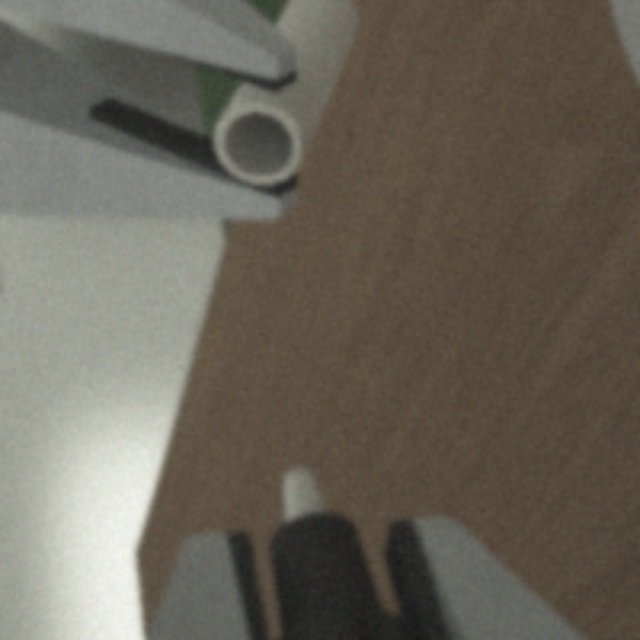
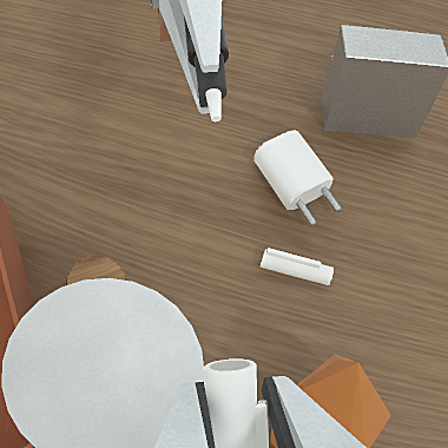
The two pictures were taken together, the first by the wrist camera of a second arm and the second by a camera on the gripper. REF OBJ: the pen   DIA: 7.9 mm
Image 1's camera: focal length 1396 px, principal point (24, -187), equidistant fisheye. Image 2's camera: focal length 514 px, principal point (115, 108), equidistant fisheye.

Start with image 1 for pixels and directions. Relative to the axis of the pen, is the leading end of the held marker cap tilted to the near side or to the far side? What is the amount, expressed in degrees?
near side, 8°

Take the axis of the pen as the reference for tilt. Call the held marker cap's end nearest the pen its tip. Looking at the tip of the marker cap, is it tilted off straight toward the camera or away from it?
Toward

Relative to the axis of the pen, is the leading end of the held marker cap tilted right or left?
left

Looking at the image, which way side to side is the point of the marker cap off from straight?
Left
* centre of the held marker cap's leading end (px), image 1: (258, 145)
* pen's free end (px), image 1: (298, 478)
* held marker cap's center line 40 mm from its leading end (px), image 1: (319, 25)
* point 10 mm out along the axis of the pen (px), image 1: (280, 405)
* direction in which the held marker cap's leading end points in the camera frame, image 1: [-0.37, 0.22, -0.90]
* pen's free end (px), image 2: (216, 119)
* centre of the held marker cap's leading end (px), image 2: (229, 365)
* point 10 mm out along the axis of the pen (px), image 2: (220, 154)
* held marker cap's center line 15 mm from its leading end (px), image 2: (231, 430)
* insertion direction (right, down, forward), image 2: [0.02, -0.81, 0.58]
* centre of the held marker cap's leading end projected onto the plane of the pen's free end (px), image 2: (211, 130)
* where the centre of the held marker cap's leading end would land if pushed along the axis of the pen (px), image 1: (358, 467)
